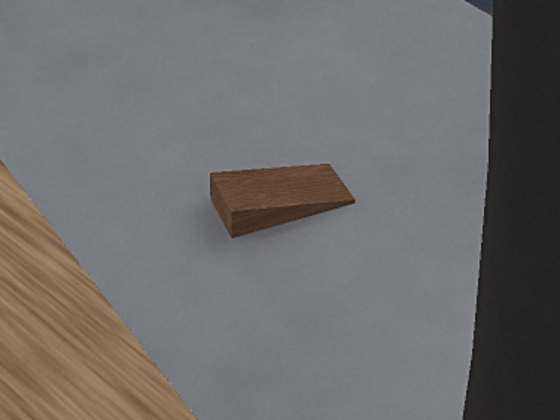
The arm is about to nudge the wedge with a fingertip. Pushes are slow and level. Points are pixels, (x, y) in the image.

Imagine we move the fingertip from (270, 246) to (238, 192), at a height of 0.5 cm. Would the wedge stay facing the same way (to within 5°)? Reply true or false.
false
